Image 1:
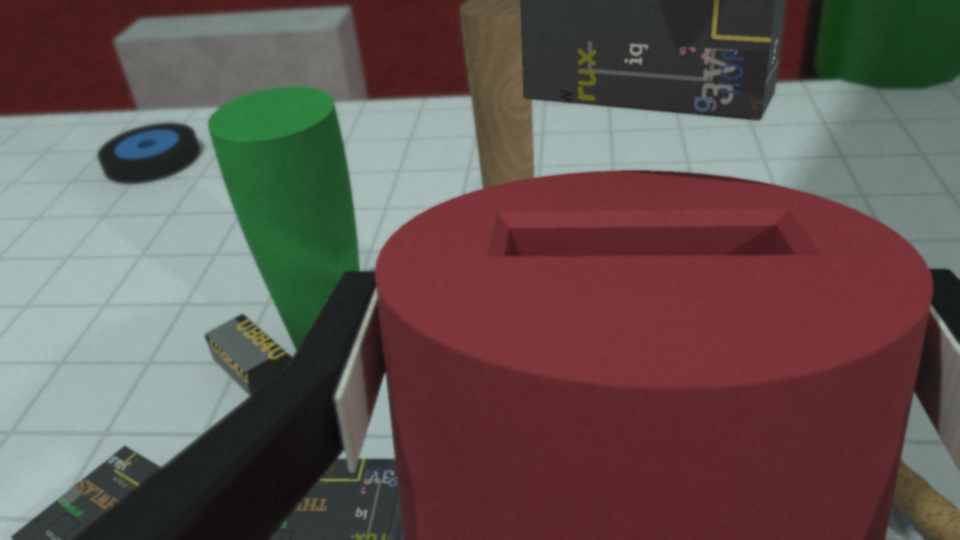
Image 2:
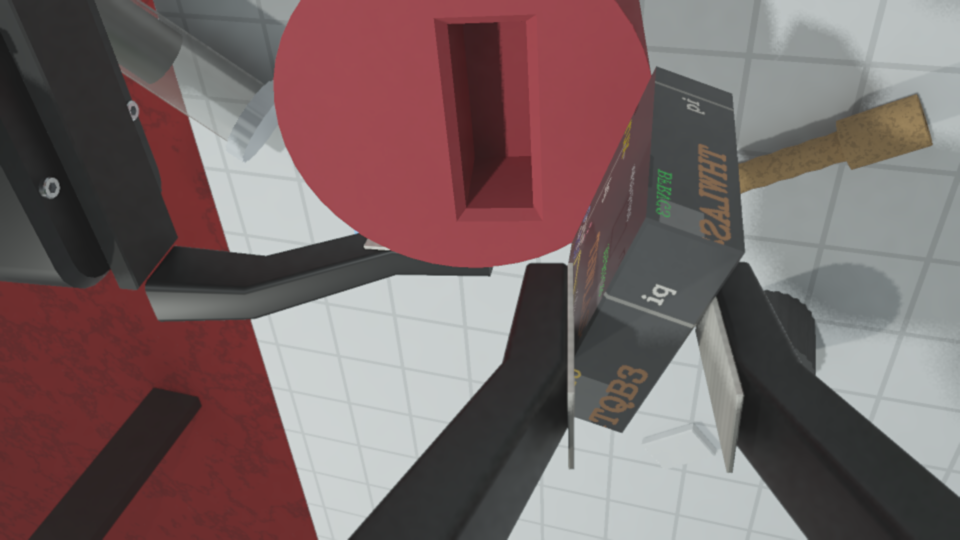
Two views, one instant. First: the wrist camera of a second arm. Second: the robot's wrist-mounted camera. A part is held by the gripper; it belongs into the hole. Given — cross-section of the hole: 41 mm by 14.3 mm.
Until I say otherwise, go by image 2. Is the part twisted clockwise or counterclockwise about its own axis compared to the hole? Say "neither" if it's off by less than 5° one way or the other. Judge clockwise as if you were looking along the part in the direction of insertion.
clockwise
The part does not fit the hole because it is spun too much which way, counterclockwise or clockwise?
clockwise
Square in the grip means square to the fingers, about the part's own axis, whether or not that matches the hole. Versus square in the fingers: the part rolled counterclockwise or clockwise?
clockwise
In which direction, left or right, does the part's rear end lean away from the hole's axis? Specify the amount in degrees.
left, 6°
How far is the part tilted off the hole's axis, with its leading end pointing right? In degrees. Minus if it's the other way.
6
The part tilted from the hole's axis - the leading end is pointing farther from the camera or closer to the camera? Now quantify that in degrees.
0°
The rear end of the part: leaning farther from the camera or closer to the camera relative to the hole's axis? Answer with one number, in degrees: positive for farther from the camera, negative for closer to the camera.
0
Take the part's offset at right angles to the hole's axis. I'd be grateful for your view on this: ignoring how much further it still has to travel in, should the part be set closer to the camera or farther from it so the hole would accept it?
closer
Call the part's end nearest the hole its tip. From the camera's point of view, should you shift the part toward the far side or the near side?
The near side
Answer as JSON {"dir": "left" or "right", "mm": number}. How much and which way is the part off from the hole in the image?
{"dir": "right", "mm": 28}
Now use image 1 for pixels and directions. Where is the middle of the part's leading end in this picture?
(646, 97)
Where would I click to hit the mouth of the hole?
(645, 231)
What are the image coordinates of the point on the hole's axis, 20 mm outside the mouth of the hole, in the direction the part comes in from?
(649, 95)
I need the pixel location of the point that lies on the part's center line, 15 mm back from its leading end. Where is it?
(650, 8)
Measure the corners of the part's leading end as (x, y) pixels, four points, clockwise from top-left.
(526, 99), (552, 78), (771, 96), (758, 120)
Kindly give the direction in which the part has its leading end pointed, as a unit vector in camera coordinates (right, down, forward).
[0.06, 0.87, 0.50]
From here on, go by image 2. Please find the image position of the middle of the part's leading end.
(645, 173)
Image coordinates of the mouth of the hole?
(492, 128)
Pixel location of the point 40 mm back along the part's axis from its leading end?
(633, 327)
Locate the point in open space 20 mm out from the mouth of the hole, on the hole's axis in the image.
(484, 186)
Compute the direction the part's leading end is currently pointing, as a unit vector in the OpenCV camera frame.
[0.19, -0.64, 0.75]
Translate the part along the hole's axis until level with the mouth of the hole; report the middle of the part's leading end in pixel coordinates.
(640, 134)
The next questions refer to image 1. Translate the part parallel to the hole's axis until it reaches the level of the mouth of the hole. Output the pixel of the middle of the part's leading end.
(643, 173)
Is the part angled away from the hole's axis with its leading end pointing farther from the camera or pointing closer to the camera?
farther
